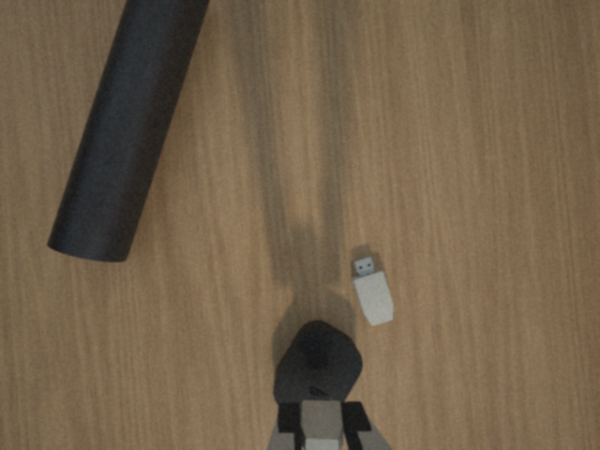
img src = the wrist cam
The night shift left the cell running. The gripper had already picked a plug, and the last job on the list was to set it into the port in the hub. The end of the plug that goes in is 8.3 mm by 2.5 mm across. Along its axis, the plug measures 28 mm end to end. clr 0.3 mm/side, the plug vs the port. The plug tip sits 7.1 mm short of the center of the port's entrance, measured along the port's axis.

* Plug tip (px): [320, 399]
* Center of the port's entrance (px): [319, 394]
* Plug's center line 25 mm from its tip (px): [321, 441]
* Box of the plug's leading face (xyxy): [309, 395, 332, 402]
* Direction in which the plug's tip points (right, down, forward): [0.05, 0.05, 1.00]
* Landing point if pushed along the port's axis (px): [319, 389]
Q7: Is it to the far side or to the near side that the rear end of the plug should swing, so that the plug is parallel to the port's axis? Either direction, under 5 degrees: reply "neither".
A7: neither
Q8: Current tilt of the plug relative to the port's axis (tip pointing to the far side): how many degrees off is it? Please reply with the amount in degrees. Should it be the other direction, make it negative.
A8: 3
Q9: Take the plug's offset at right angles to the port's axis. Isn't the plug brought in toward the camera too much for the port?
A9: Yes
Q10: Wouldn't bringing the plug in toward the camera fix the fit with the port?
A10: No
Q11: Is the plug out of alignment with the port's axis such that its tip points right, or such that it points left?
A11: Right
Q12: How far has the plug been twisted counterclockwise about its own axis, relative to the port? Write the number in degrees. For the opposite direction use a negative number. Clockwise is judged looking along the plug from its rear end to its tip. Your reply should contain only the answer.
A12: 32
